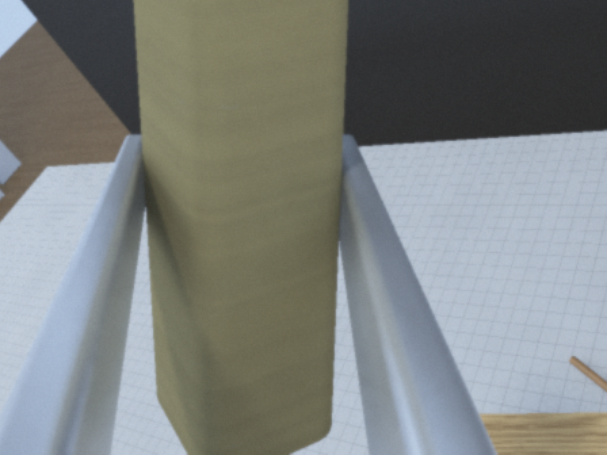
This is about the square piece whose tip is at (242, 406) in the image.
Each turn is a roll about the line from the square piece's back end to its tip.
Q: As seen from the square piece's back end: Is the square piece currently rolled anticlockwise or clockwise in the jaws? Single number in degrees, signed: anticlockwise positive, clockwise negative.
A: 27
